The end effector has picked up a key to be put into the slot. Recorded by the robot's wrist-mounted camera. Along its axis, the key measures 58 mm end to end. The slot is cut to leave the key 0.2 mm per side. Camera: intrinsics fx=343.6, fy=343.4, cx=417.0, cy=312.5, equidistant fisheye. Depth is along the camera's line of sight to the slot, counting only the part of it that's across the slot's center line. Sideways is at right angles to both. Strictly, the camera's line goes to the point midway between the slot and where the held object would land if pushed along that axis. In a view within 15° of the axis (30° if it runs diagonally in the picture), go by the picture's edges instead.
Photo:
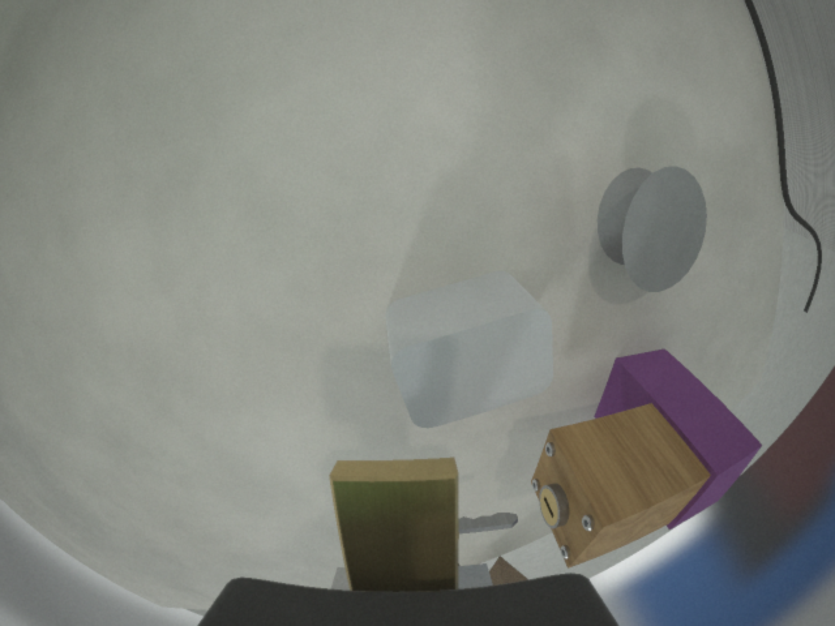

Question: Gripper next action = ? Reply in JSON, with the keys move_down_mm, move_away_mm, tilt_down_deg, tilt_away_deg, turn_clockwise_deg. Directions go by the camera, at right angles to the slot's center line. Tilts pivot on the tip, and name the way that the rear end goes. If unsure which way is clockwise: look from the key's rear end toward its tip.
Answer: {"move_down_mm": -1.0, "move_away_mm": -1.4, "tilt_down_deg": 5, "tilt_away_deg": -4, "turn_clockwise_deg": 28}
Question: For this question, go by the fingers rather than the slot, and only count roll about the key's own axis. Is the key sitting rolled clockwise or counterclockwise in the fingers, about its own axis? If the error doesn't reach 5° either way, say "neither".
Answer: neither
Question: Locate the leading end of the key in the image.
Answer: [517, 518]
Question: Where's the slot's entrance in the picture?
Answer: [548, 507]
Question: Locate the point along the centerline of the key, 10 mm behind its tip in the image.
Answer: [490, 521]
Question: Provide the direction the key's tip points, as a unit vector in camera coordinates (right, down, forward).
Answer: [1.00, -0.05, 0.00]
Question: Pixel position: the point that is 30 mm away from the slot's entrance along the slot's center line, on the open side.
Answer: [471, 524]
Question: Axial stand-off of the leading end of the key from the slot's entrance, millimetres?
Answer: 12.7 mm
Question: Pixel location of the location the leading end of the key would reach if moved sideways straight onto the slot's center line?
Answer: [517, 515]
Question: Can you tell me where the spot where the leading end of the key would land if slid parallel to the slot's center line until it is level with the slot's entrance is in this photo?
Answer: [548, 510]
